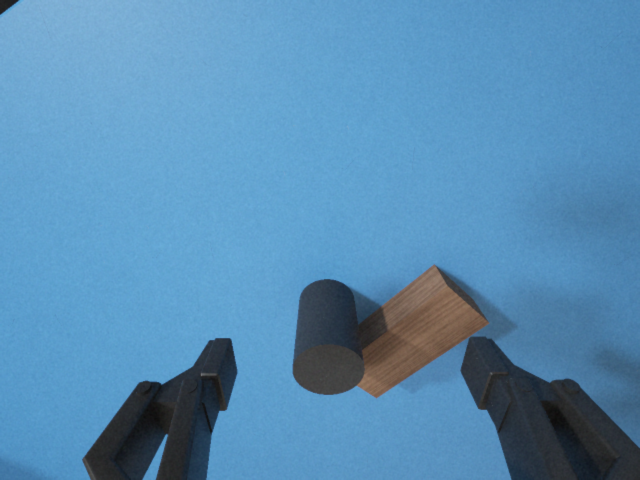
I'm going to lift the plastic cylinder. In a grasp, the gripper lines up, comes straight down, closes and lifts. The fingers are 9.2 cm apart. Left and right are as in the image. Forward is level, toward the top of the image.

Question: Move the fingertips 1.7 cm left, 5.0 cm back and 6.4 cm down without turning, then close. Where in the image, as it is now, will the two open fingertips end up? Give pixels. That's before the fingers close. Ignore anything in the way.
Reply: [242, 333] and [382, 332]

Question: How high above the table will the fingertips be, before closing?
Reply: 4.8 cm

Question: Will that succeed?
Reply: Yes.
